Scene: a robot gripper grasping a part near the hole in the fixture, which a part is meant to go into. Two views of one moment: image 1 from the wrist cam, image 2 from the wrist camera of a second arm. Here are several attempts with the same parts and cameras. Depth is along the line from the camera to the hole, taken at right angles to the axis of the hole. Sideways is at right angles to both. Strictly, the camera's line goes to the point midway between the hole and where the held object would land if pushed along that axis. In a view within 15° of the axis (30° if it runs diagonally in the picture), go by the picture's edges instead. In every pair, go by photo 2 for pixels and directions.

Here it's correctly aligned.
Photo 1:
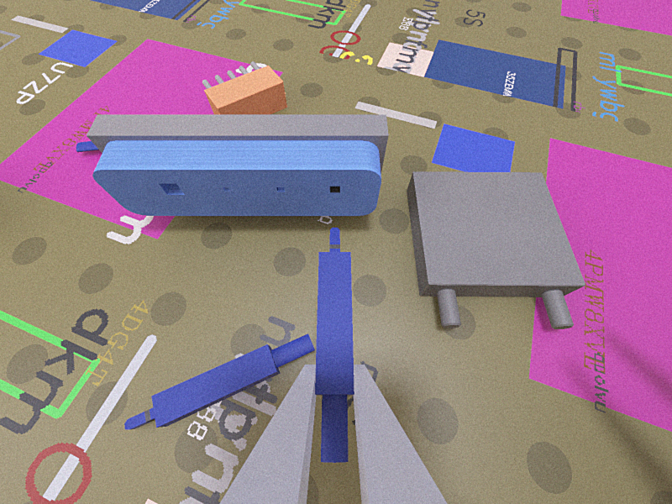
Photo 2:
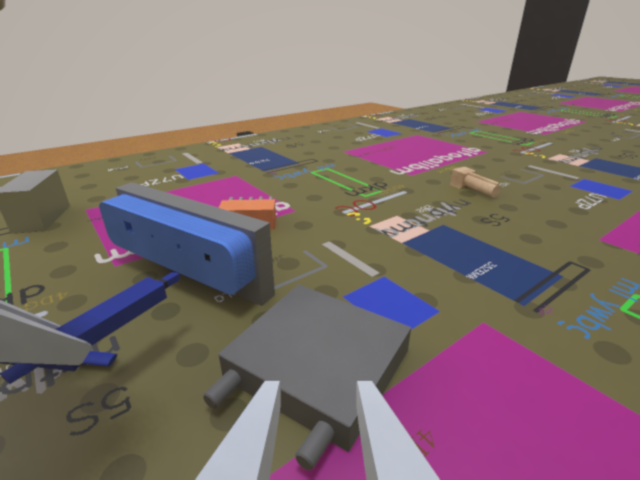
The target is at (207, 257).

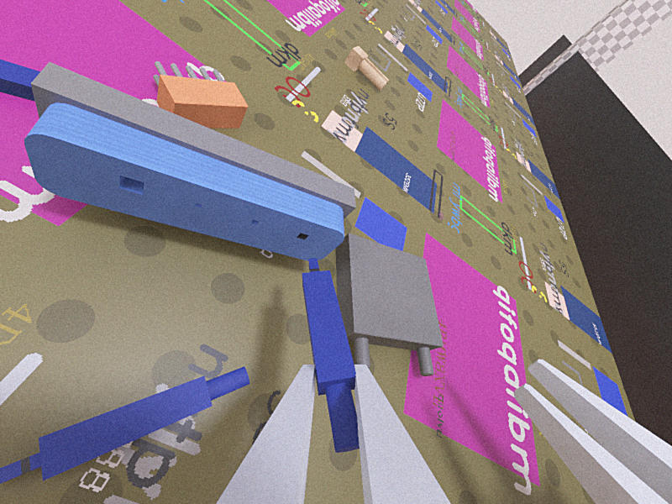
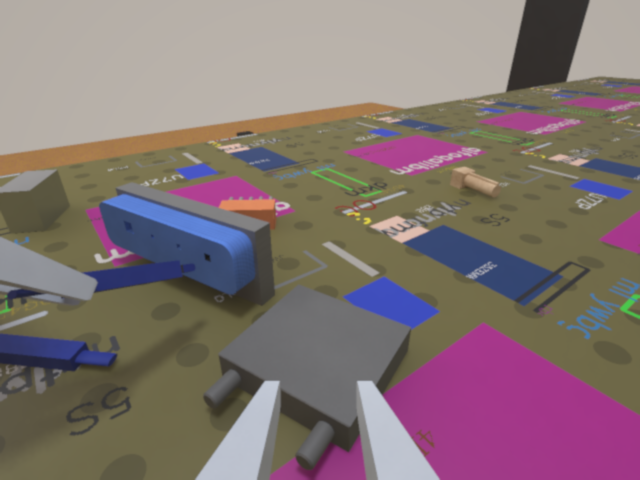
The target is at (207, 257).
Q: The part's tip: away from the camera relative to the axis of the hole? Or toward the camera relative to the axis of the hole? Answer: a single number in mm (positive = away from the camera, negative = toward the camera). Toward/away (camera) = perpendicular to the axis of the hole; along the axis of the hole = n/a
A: -4.3
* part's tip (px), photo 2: (194, 267)

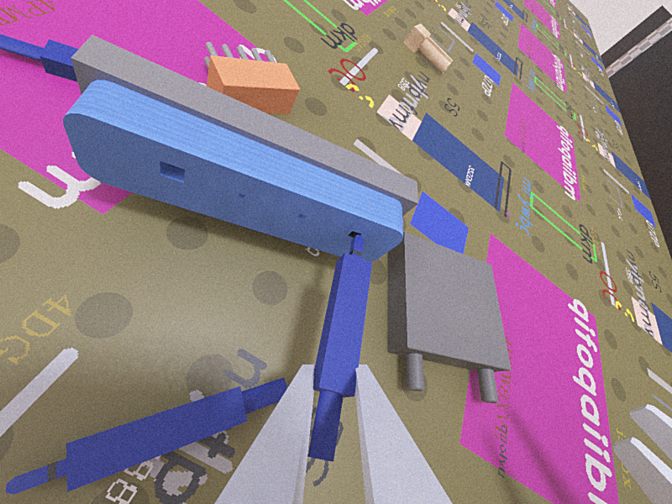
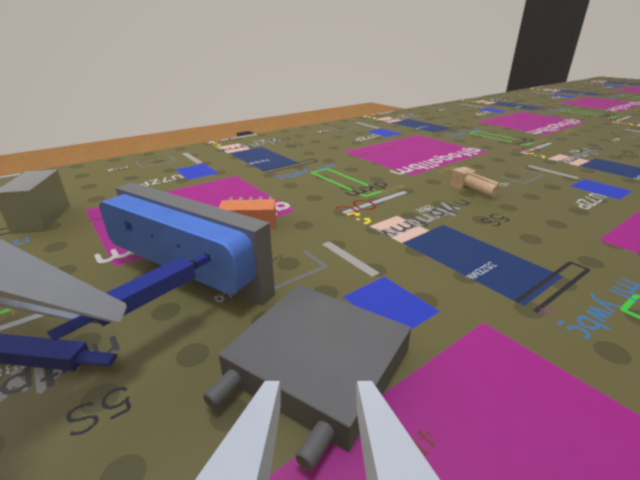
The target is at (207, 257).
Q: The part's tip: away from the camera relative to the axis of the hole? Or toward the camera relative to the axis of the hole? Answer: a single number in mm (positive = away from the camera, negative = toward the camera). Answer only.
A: -1.5
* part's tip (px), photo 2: (207, 257)

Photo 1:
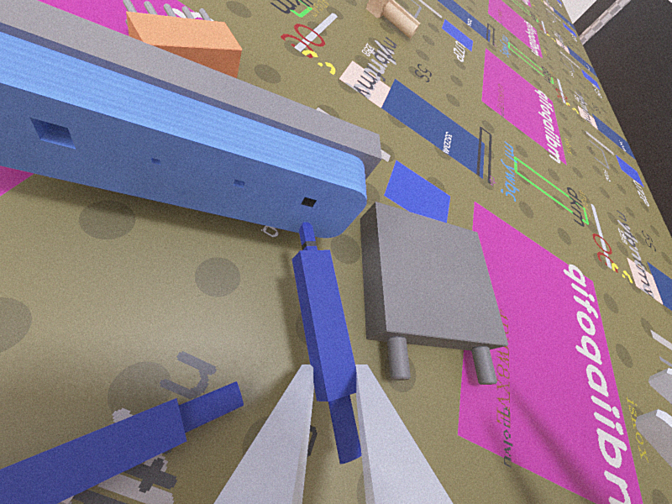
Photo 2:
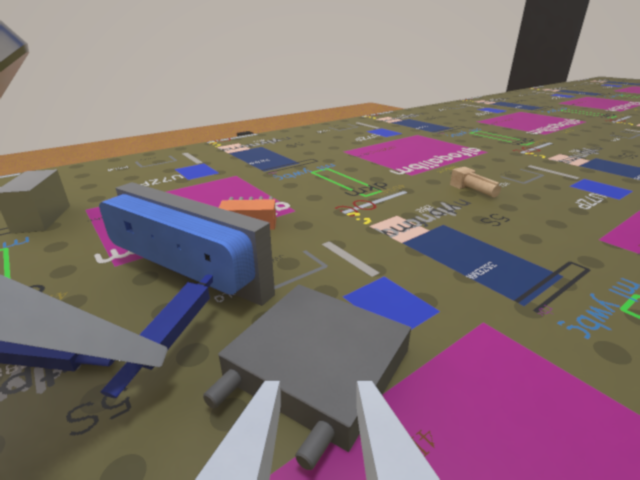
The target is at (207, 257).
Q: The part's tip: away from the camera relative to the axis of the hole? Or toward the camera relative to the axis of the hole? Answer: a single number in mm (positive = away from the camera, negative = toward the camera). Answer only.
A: 4.4
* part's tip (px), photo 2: (211, 276)

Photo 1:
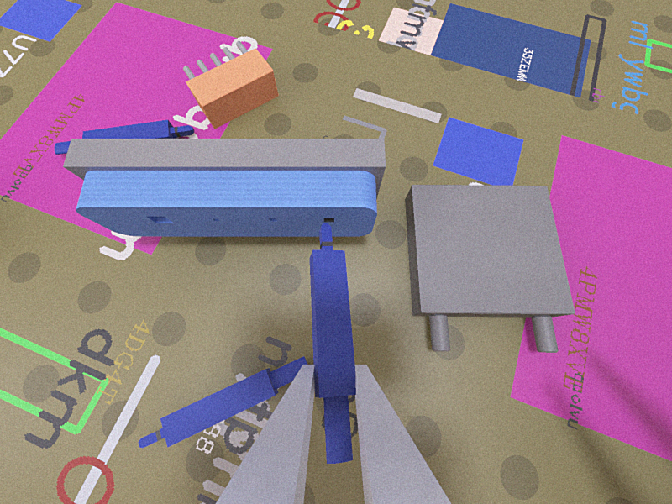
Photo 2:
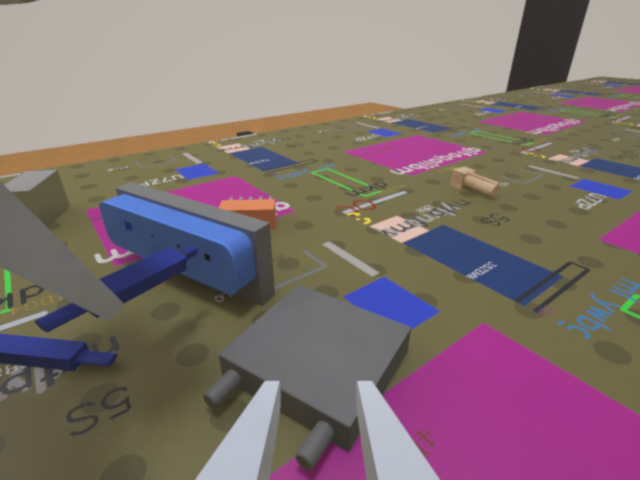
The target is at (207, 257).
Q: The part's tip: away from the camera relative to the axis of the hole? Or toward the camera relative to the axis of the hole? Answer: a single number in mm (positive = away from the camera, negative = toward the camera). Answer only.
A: -2.8
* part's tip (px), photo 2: (196, 249)

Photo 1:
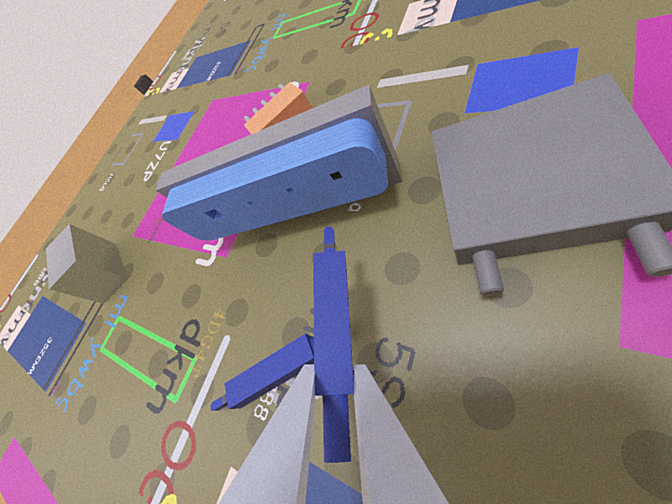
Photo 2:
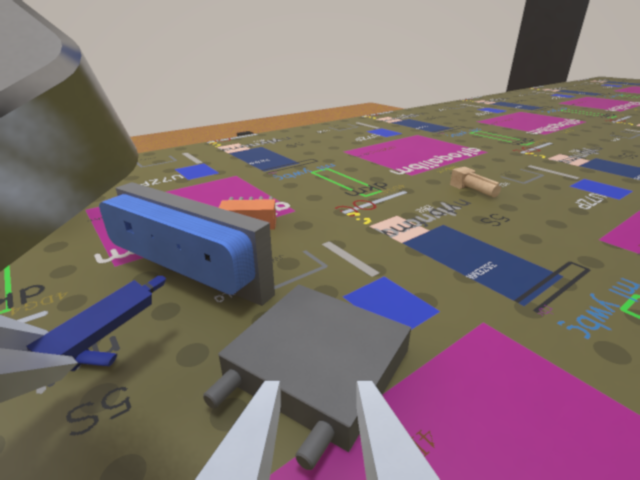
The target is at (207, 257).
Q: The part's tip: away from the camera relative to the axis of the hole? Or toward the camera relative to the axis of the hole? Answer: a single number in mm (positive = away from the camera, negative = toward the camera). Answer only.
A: 2.0
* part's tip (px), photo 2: (164, 278)
